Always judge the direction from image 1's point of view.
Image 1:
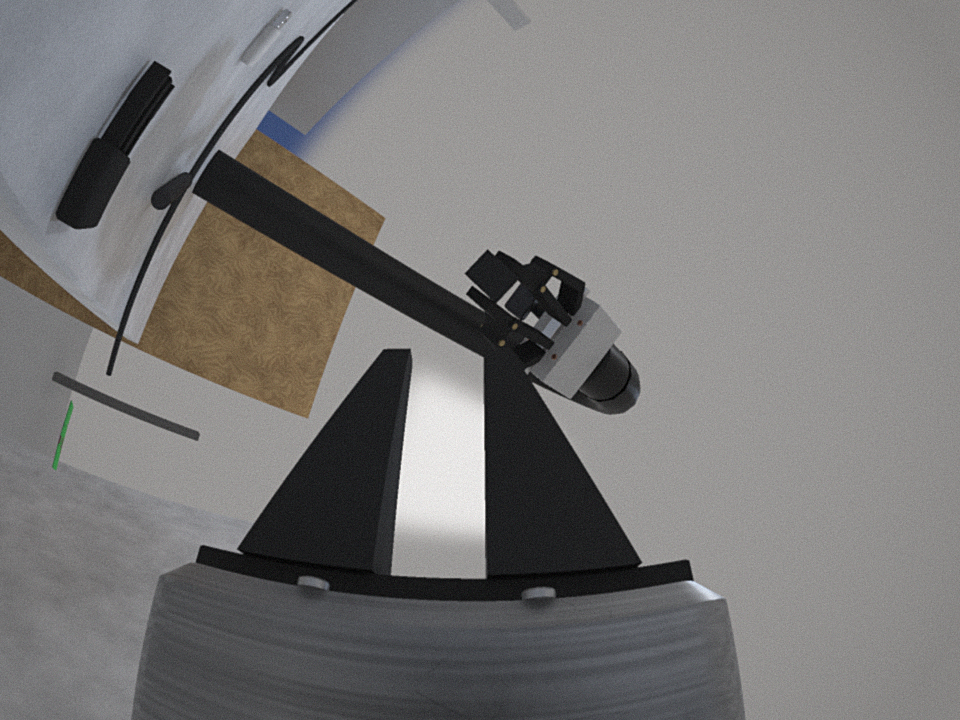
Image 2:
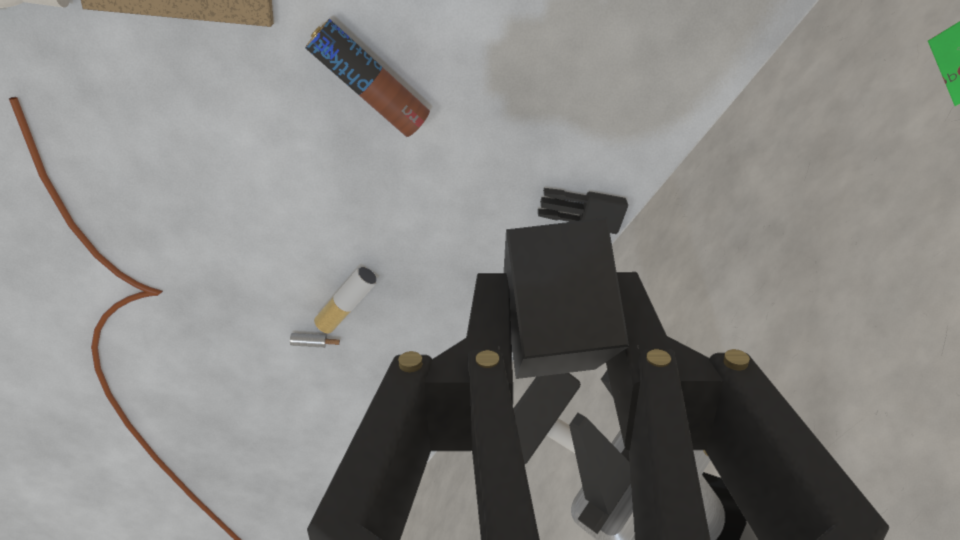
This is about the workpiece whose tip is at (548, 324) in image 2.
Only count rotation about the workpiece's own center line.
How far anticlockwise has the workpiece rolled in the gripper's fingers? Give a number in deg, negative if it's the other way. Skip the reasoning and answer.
-6
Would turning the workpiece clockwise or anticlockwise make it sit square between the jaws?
Anticlockwise
